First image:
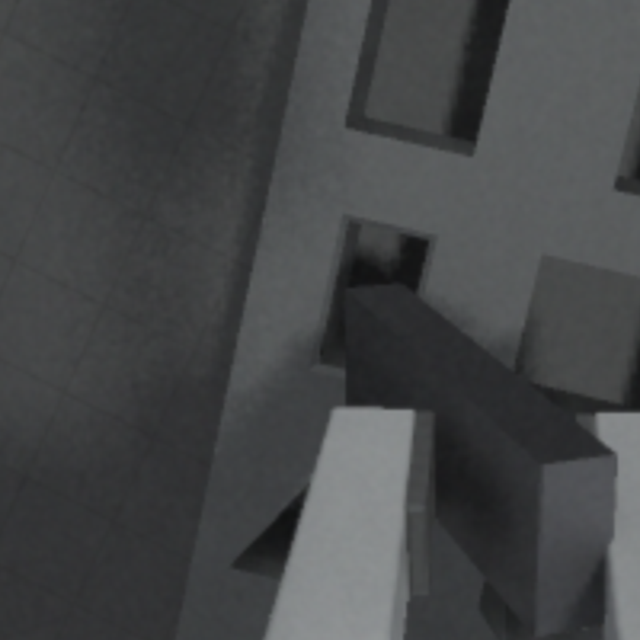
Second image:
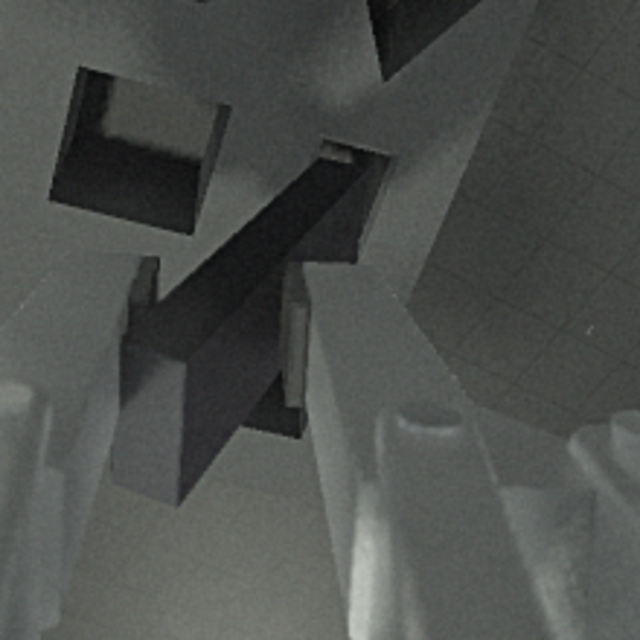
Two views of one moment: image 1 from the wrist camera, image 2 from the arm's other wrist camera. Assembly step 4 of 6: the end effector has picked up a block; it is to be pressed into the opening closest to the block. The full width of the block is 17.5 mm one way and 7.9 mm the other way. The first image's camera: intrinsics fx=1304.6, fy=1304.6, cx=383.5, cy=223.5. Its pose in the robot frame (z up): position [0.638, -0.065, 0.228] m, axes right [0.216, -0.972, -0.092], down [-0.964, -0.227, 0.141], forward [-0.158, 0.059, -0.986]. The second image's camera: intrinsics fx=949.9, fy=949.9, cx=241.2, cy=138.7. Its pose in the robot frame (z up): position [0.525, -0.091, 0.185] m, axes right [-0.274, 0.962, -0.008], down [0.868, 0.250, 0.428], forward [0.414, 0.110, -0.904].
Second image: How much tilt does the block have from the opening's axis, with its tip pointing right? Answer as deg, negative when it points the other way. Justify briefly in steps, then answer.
Tip at (338, 213)
50 mm back along its center line: (195, 372)
If it were straight, that would be at (377, 441)
The difference has a component of 168.1 px left
At about 9.04 px/mm, that's 168.1 / 9.04 = 18.6 mm
Its back end leans asin(18.6 / 50) = 22° that way, so its tip points right
Answer: 22

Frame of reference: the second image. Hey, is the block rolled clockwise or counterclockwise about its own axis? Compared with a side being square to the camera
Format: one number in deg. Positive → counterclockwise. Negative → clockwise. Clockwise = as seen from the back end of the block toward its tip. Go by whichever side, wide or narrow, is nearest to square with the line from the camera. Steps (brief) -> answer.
Across its tip, its midline runs from (315, 207) to (362, 219)
Square to the camera, that would run from (319, 196) to (357, 230)
So it's rolled about 32° counterclockwise
Answer: 32

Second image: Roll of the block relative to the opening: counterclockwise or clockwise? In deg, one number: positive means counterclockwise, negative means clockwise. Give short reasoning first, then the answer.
Across its tip, its midline runs from (315, 207) to (362, 219)
Matched to the opening, that would run from (316, 202) to (361, 224)
So it's rolled about 13° counterclockwise
Answer: 13

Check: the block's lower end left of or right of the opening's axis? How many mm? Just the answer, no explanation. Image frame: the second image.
0.1 mm left

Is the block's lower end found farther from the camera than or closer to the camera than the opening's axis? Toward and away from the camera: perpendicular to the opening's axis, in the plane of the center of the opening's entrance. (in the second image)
closer

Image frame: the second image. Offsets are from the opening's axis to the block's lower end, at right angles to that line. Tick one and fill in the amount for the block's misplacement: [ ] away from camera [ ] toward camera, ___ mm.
Toward camera, 4.1 mm

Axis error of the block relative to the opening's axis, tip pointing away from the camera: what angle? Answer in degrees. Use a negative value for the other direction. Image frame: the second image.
12
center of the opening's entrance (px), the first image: (372, 303)
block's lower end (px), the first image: (373, 346)
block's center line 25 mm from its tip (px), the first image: (438, 411)
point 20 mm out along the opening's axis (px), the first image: (356, 334)
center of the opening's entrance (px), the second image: (337, 205)
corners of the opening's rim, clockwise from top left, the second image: (323, 141), (393, 159), (350, 266), (284, 249)
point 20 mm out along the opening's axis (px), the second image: (348, 271)
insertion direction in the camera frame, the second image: [0.01, -0.43, 0.90]
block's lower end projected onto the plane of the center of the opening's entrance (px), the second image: (333, 184)
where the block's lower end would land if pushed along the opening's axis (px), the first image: (379, 330)
